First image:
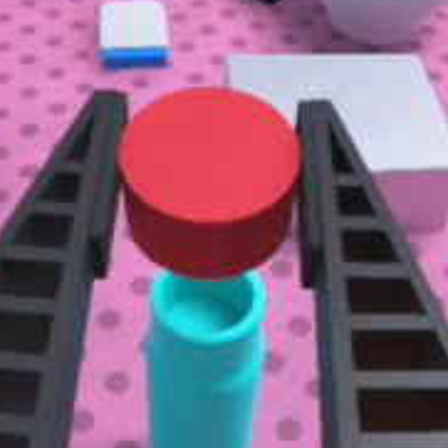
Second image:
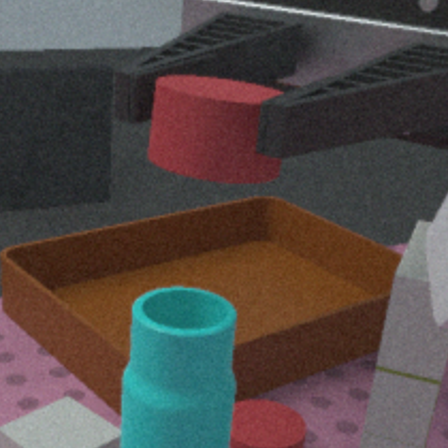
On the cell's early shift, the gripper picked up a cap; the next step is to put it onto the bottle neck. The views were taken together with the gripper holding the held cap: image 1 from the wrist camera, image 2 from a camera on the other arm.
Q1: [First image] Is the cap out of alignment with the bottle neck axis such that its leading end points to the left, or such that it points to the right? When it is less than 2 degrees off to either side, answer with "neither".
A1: neither

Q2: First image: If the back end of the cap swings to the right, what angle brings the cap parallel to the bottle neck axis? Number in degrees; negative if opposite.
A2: 1

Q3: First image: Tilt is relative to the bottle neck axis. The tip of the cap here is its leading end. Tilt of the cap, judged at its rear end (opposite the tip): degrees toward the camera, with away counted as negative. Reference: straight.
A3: 5°

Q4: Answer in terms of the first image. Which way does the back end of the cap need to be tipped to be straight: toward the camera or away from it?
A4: The back end needs to be tipped away from the camera.

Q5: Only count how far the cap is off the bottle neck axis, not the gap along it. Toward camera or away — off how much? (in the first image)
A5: 7 mm toward the camera.

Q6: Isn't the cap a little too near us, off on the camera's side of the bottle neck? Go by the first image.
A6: Yes
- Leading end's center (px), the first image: (208, 211)
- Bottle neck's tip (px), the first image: (207, 294)
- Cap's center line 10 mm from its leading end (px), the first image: (209, 175)
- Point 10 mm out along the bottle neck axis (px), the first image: (208, 265)
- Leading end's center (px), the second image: (213, 165)
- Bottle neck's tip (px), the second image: (184, 309)
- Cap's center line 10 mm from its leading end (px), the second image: (220, 120)
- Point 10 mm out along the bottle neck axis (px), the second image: (187, 271)
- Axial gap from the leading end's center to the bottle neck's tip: 34 mm
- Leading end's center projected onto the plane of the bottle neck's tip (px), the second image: (201, 299)
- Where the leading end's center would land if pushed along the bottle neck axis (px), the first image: (203, 320)

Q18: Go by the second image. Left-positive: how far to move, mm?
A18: 4 mm
